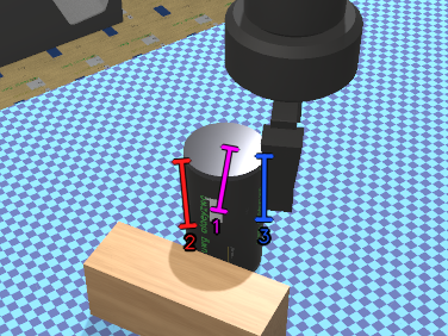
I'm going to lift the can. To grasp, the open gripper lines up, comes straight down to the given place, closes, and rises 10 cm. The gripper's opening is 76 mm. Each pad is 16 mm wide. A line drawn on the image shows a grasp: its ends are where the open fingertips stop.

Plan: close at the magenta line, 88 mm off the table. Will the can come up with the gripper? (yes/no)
yes
